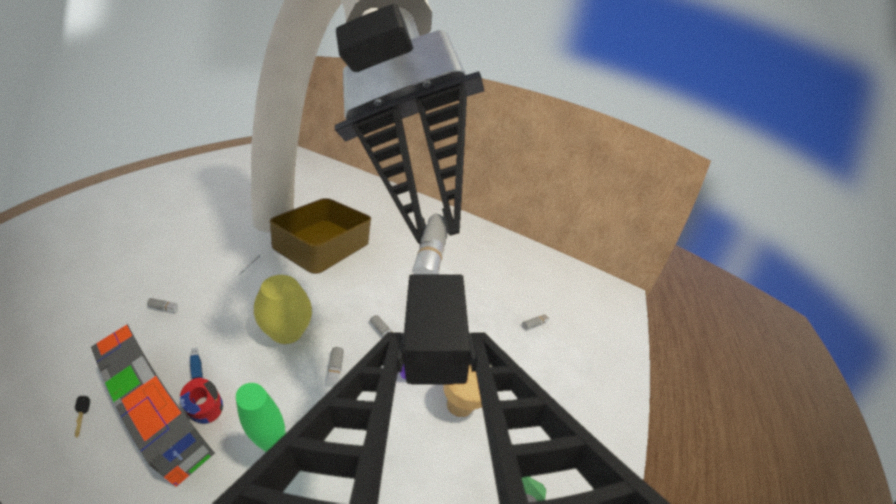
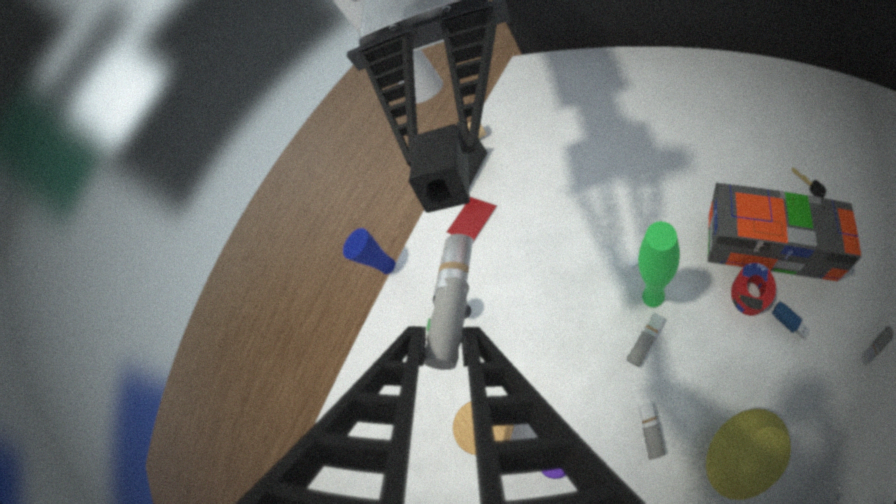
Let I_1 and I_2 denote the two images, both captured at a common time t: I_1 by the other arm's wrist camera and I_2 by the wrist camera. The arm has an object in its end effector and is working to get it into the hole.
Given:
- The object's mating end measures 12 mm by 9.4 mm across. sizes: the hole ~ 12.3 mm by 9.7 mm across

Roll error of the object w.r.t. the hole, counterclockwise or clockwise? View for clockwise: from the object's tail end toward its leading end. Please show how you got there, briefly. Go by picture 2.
Across its leading end, its midline runs from (448, 240) to (472, 246)
Matched to the hole, that would run from (449, 244) to (472, 242)
So it's rolled about 32° clockwise
Answer: clockwise
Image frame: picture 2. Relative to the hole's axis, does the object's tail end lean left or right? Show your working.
Leading end at (460, 243)
30 mm back along its center line: (447, 319)
If it were straight, that would be at (461, 318)
The difference has a component of 13.5 px left
At about 3.2 px/mm, that's 13.5 / 3.2 = 4.2 mm
Its tail end leans asin(4.2 / 30) = 8° that way, so its leading end points right
Answer: left
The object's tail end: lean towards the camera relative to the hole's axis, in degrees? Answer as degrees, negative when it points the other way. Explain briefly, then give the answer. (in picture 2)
Leading end at (460, 243)
30 mm back along its center line: (447, 319)
If it were straight, that would be at (461, 318)
The difference has a component of 2.4 px away from the camera
At about 1.39 px/mm, that's 2.4 / 1.39 = 1.7 mm
Its tail end leans asin(1.7 / 30) = 3° that way, so its leading end points towards the camera
Answer: -3
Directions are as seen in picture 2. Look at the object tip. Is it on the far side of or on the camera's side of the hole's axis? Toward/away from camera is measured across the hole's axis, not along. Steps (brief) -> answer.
Picture 2: leading end at (460, 243), hole at (439, 191)
Picture 1: leading end at (423, 277), hole at (436, 293)
Let g be the gap along the axis, d the offset away from picture 2's camera, and s the offset to the right in picture 2
s ≈ 8.2 mm
In picture 2 it looks 18.5 mm out along the axis: 0.66 g + 0.75 d - 0.04 s = 18.5
In picture 1 it looks 7.3 mm out along the axis: 0.7 g - 0.67 d - 0.24 s = 7.3
Solving: g = 20.2 mm, d = 7.3 mm
Answer: far side
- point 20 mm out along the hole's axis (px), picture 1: (436, 260)
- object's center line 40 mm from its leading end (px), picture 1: (437, 228)
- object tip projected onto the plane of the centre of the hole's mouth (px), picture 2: (460, 205)
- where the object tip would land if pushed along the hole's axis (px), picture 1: (422, 311)
